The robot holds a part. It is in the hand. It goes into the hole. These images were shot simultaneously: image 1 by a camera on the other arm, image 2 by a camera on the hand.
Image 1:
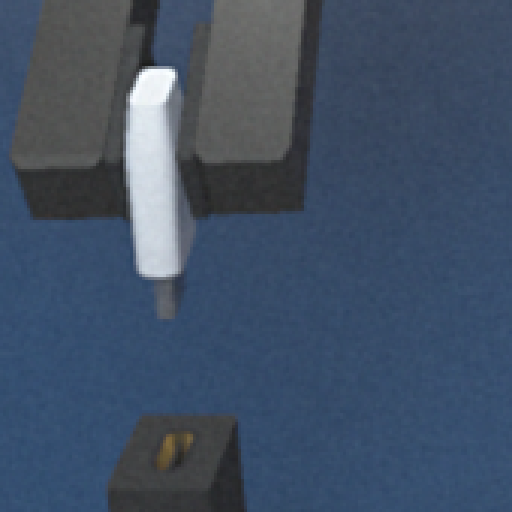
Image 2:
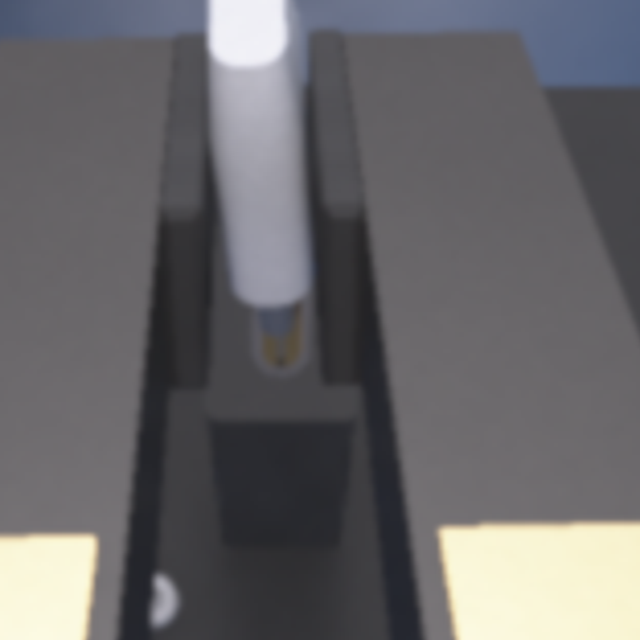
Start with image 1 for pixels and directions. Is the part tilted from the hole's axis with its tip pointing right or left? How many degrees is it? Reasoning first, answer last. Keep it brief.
Tip at (171, 302)
20 mm back along its center line: (158, 155)
If it were straight, that would be at (153, 146)
The difference has a component of 3.4 px right
At about 8.74 px/mm, that's 3.4 / 8.74 = 0.4 mm
Its rear end leans asin(0.4 / 20) = 1° that way, so its tip points left
Answer: 1 deg left

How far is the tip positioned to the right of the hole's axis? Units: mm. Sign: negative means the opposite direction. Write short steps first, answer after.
Tip at (171, 302), hole at (173, 450)
Gap along the axis ≈ 16.7 mm
Pushed straight in, it lands at (185, 426)
Its miss has a component of 14.7 px right
Scale that way ≈ 8.36 px/mm
Offset = 14.7 / 8.36 = 1.8 mm
Answer: 1.8

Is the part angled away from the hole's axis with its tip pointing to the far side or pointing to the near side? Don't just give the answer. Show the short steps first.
If it were straight, the part would be seen about 65° from end-on
It's seen about 58° from end-on
Its rear end leans 65 - 58 = 7° to the near side, so its tip points to the far side
Answer: far side

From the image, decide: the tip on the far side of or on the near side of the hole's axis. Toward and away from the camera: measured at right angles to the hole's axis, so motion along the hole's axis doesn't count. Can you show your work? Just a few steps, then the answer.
Image 1: tip at (171, 302), hole at (173, 450)
Image 2: tip at (277, 289), hole at (281, 318)
Let g be the gap along the axis, d the offset away from image 1's camera, and s the offset to the right in image 1
s ≈ 1.8 mm
In image 1 it looks 17.3 mm out along the axis: 0.88 g + 0.48 d = 17.3
In image 2 it looks 2.1 mm out along the axis: 0.43 g - 0.87 d - 0.23 s = 2.1
Solving: g = 16.7 mm, d = 5.4 mm
Answer: far side
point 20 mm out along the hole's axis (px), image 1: (155, 298)
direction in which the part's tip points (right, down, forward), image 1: [0.02, 0.89, 0.46]
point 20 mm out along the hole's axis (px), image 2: (280, 198)
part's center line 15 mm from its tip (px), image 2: (263, 158)
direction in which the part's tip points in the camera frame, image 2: [0.06, 0.63, 0.77]
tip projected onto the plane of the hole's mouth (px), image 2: (278, 382)
